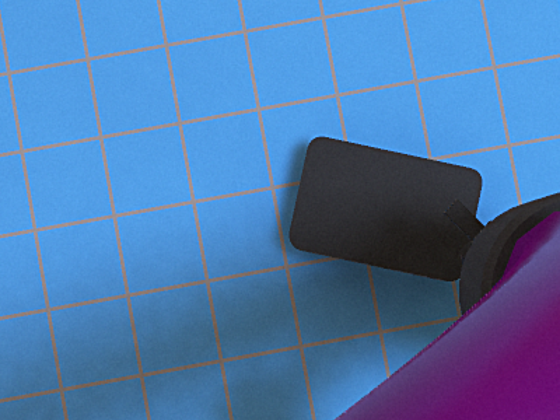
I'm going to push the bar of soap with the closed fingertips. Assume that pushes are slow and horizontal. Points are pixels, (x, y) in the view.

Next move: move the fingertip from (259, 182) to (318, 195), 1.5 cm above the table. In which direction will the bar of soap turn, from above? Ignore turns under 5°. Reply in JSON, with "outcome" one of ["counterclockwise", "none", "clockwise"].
{"outcome": "none"}
